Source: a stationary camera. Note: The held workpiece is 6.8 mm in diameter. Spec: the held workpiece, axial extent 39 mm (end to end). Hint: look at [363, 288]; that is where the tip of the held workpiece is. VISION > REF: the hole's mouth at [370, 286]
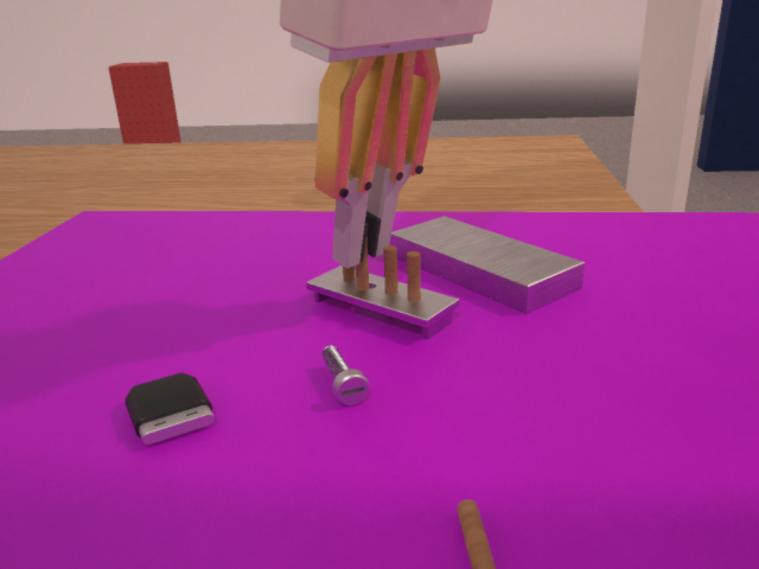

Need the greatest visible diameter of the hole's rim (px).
13 px

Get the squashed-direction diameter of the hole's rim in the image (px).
5 px

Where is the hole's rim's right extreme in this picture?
[376, 285]

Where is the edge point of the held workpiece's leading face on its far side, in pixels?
[362, 286]

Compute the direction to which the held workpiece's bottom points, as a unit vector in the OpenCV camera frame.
[0.04, 0.91, 0.41]

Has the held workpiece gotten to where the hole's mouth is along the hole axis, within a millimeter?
yes

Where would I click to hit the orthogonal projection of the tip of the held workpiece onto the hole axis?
[370, 285]

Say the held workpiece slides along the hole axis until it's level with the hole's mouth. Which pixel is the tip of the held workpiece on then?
[363, 289]

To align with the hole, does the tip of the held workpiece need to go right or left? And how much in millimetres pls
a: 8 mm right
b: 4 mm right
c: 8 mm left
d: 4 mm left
b

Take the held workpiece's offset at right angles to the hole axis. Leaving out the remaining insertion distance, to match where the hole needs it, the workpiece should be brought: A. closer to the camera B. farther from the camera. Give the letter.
B

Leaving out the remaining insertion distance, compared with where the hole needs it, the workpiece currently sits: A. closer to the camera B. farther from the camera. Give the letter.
A

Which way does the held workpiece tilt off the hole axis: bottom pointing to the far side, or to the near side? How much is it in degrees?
0 deg
